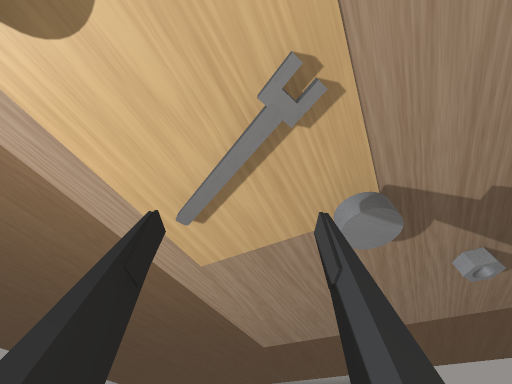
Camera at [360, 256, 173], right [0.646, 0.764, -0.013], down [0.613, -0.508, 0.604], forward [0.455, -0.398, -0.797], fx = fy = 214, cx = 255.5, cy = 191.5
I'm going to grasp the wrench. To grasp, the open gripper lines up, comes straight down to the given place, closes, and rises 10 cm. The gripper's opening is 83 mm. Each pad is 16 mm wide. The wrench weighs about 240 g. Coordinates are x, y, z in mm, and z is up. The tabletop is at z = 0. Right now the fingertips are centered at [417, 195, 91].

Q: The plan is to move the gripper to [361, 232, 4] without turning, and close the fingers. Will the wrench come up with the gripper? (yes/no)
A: no

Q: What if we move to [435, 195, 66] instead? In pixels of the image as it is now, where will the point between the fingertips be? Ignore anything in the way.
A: [260, 210]

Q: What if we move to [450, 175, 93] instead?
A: [251, 267]

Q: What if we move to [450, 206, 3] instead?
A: [280, 167]

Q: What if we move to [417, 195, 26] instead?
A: [245, 162]

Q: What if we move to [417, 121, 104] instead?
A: [151, 290]

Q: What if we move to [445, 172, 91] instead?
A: [243, 261]

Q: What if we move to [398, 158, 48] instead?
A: [189, 188]

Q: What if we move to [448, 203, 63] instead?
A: [281, 212]
